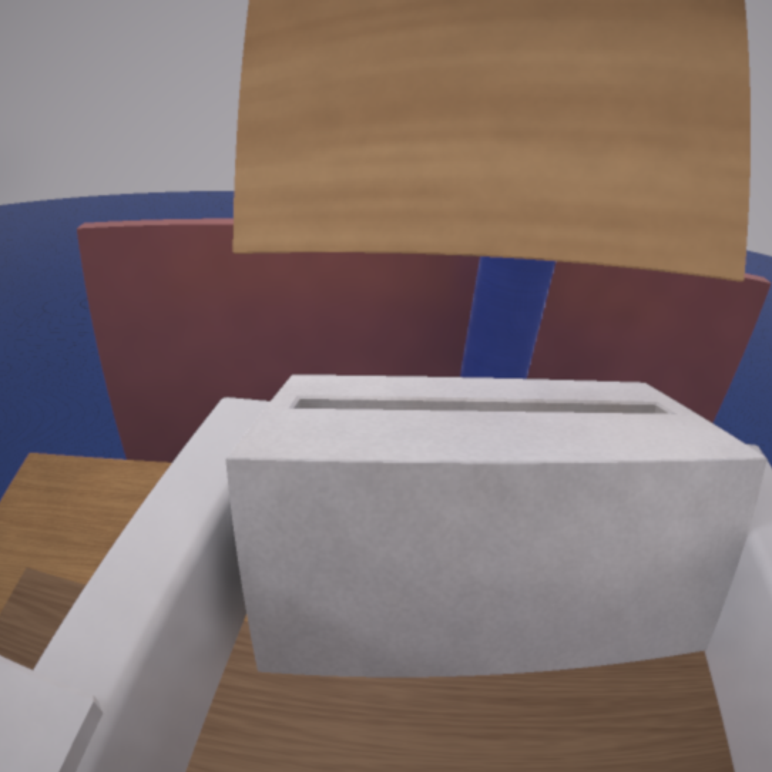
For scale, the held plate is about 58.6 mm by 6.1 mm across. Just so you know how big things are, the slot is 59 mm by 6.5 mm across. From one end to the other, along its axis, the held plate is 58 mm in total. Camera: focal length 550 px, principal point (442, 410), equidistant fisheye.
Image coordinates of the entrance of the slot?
(490, 404)

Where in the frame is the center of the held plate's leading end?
(460, 255)

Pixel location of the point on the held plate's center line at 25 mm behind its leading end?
(468, 38)

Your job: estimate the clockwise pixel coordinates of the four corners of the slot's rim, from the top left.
(299, 395), (656, 402), (673, 413), (292, 407)

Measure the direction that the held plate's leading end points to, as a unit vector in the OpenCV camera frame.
[-0.04, 0.96, 0.28]

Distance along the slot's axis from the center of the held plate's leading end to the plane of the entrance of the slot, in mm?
22.3 mm

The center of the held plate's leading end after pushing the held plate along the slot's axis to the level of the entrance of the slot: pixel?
(451, 449)

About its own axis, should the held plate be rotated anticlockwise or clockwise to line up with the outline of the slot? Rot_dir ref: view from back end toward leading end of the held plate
Anticlockwise

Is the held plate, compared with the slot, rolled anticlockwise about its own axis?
No

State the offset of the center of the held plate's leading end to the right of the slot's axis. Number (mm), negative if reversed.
-4.8

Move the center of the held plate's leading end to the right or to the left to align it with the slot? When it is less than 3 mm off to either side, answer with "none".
Right

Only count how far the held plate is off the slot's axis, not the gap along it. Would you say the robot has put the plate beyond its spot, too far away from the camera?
No

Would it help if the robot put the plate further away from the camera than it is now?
Yes
